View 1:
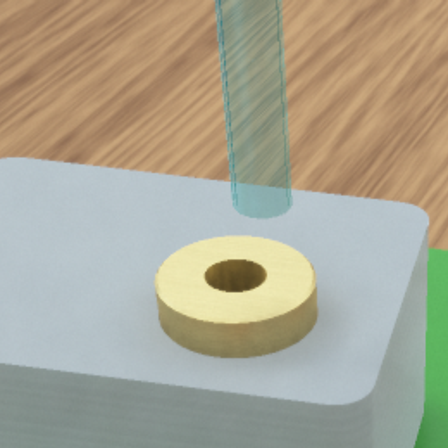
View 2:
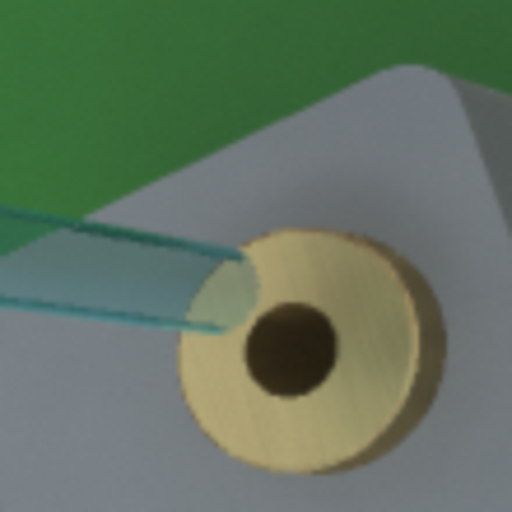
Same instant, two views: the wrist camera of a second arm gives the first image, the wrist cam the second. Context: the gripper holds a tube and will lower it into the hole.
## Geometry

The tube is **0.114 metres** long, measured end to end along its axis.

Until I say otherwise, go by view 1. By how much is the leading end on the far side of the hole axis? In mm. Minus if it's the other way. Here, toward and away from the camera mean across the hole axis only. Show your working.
View 1: leading end at [262, 203], hole at [235, 275]
View 2: leading end at [216, 290], hole at [290, 350]
Let g be the gap along the axis, d the offset away from view 1's camera, and s the offset to the right in view 1
s ≈ 3.9 mm
In view 1 it looks 8.0 mm out along the axis: 0.86 g + 0.52 d - 0.01 s = 8.0
In view 2 it looks -3.9 mm across the axis (down is positive): 0.72 d - 0.69 s = -3.9
Solving: g = 10.4 mm, d = -1.7 mm
Final answer: -1.7

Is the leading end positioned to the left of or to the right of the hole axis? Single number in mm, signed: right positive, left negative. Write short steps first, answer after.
Leading end at [262, 203], hole at [235, 275]
Gap along the axis ≈ 10.4 mm
Pushed straight in, it lands at [268, 281]
Its miss has a component of 31.8 px right
Scale that way ≈ 8.15 px/mm
Offset = 31.8 / 8.15 = 3.9 mm
Final answer: 3.9

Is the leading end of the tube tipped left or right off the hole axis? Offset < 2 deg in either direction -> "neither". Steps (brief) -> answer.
Leading end at [262, 203]
10 mm back along its center line: [256, 121]
If it were straight, that would be at [256, 121]
The difference has a component of 0.2 px right
At about 8.95 px/mm, that's 0.2 / 8.95 = 0.0 mm
Its rear end leans asin(0.0 / 10) = 0° that way
Final answer: neither
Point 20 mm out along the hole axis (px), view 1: [221, 119]
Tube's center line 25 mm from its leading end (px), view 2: [41, 263]
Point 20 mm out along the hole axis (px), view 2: [164, 335]
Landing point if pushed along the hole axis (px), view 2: [279, 300]
